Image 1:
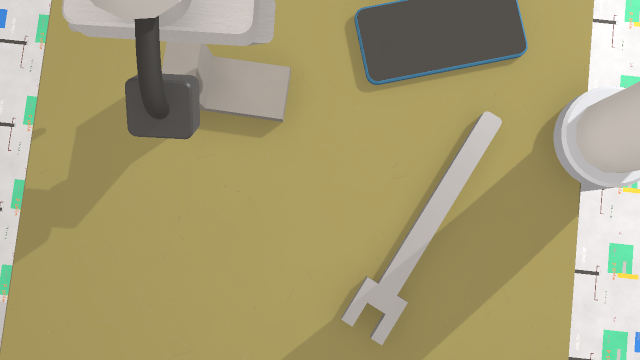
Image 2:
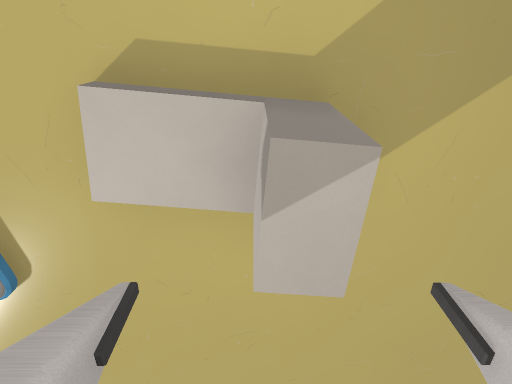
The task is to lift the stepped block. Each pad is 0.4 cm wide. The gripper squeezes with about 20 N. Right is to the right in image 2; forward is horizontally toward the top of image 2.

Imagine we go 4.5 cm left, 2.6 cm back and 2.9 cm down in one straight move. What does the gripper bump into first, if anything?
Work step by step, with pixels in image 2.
Path of the gripper's tip: (285, 286) to (166, 289)
Height above the table: 6.4 cm to 3.5 cm
Nothing is in the way.
Answer: Nothing
